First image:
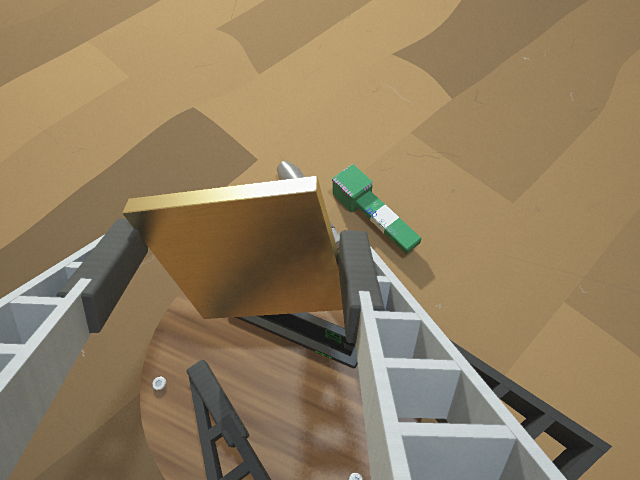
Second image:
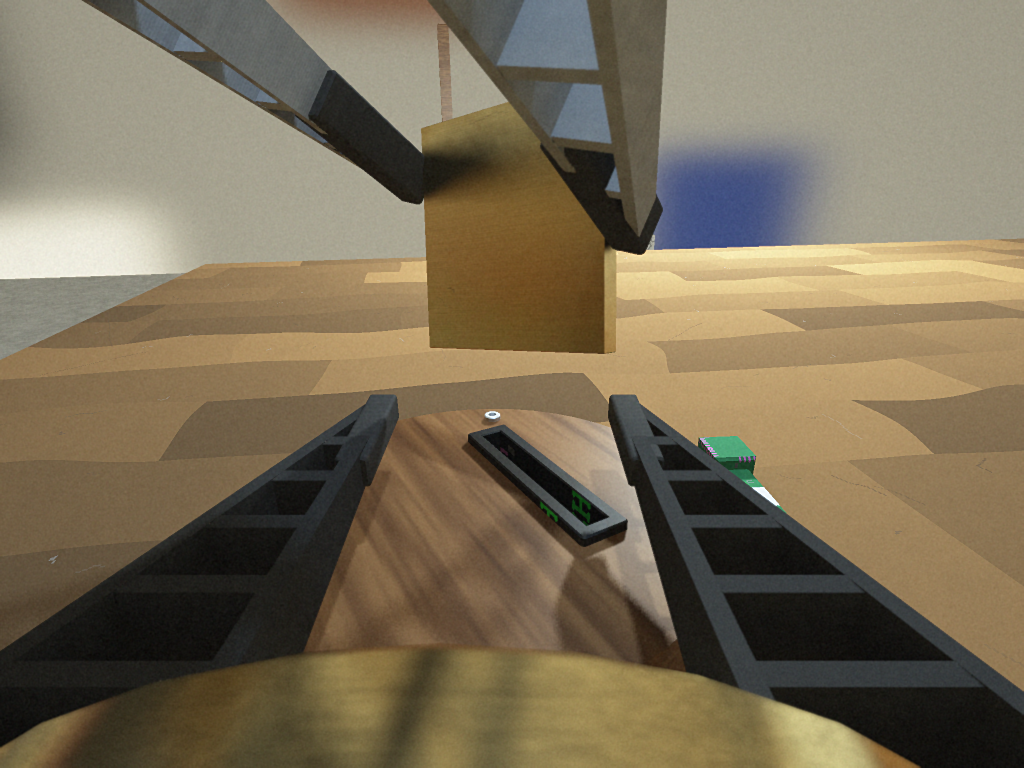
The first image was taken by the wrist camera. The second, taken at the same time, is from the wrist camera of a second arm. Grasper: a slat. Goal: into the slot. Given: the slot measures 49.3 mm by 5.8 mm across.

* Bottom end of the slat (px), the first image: (275, 308)
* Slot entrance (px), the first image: (294, 324)
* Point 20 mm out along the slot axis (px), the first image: (289, 305)
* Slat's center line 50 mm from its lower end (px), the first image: (219, 199)
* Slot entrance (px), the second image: (536, 470)
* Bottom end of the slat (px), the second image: (513, 349)
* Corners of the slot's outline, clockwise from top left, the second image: (482, 435), (500, 430), (607, 516), (586, 524)
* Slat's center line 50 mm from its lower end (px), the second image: (509, 115)
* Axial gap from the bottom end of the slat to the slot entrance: 33.2 mm
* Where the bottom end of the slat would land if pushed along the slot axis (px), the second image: (514, 476)
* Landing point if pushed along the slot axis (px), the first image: (287, 338)
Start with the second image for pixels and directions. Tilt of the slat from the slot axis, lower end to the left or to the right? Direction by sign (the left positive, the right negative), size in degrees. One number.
-1
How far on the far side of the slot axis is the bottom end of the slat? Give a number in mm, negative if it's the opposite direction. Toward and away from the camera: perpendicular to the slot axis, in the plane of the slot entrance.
-3.0
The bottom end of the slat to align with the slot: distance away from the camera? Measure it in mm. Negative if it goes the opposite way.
+3.0
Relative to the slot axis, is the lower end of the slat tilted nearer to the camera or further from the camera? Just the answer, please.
Nearer
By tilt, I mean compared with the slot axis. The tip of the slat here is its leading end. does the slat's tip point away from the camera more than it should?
no
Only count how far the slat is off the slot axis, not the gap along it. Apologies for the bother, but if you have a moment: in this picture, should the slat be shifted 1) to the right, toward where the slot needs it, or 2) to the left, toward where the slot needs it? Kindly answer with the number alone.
1
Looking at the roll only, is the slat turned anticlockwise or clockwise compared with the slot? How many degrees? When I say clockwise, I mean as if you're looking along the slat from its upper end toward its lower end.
Anticlockwise, 23°
